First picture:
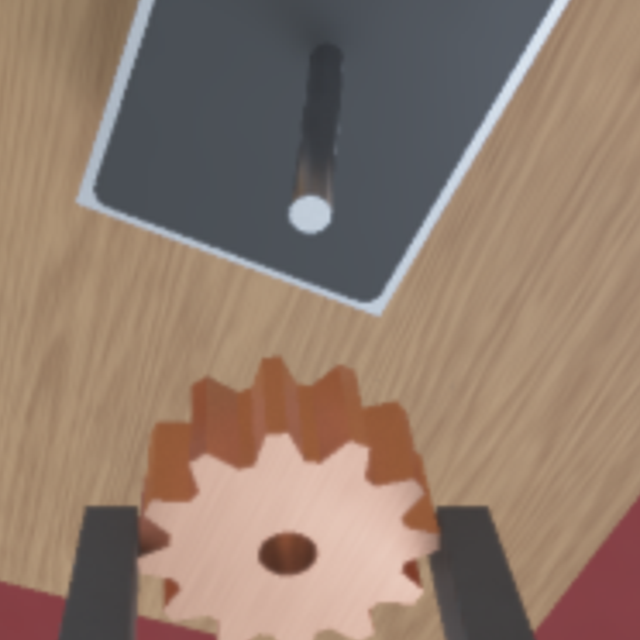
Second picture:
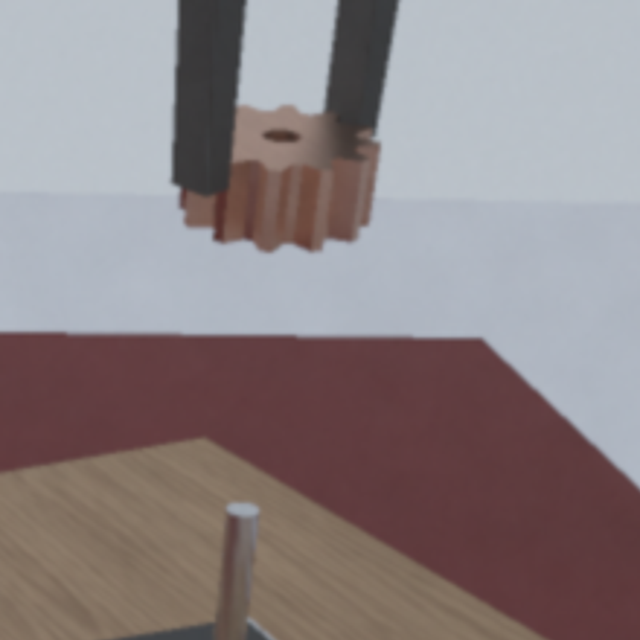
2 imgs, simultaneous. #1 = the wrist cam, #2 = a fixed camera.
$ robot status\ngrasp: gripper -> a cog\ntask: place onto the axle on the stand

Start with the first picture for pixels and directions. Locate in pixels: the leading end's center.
(281, 472)
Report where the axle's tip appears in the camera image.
(310, 214)
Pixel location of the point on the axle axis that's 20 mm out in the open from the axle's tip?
(303, 277)
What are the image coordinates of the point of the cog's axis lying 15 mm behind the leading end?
(286, 542)
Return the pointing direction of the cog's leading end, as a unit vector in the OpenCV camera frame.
[-0.01, -0.64, 0.77]
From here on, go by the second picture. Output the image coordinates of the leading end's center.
(273, 215)
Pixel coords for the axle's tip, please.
(242, 509)
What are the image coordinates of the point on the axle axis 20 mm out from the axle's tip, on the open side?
(251, 428)
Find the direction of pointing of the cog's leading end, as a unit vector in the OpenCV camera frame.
[-0.01, 0.83, 0.56]
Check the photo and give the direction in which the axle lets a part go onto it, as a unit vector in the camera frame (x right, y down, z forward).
[-0.03, 0.90, 0.43]
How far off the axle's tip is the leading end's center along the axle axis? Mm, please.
68.9 mm
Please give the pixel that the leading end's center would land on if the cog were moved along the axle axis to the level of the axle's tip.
(243, 509)
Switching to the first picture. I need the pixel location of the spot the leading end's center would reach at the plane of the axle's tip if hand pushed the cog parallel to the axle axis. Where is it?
(309, 214)
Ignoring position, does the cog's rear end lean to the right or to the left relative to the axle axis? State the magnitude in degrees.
right, 7°
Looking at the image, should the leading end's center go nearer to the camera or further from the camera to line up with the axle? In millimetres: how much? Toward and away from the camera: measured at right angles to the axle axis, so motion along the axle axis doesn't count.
0.0 mm
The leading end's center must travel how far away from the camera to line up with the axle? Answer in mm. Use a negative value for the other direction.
0.0
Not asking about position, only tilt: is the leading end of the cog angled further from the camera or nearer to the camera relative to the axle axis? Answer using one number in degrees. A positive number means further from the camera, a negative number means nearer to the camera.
+6
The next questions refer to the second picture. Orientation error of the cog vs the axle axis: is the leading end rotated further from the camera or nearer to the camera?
further
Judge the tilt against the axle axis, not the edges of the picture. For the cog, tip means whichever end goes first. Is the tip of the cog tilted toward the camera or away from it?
away
